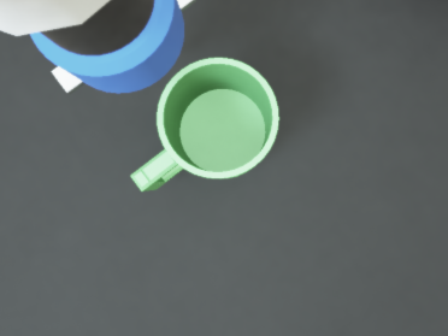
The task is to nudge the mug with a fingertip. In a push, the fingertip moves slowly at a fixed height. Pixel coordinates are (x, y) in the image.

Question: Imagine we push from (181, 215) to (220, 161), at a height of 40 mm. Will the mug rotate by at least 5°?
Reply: Yes
